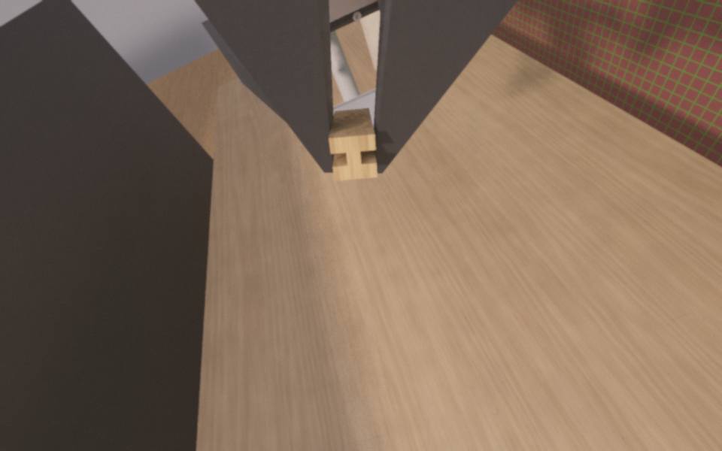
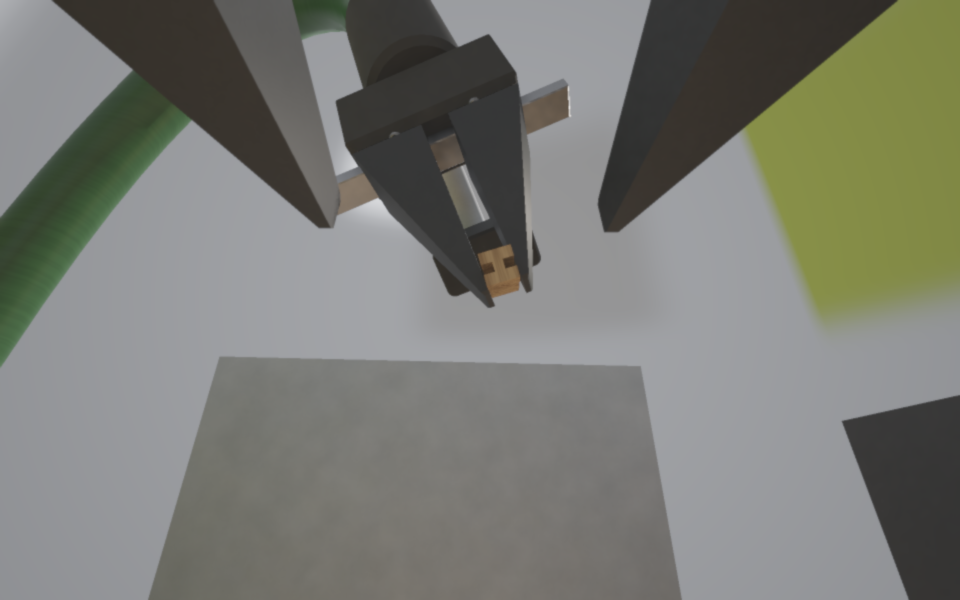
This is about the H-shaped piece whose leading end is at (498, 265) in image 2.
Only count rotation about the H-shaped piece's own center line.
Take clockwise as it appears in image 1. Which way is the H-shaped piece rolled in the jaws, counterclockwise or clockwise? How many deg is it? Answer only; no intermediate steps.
Counterclockwise, 6°
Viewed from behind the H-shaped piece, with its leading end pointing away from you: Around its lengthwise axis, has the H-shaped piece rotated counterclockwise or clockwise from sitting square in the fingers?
Counterclockwise
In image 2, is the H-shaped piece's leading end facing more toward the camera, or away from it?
Toward
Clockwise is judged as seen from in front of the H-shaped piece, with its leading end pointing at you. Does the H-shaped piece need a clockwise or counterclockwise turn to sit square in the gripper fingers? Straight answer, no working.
Counterclockwise
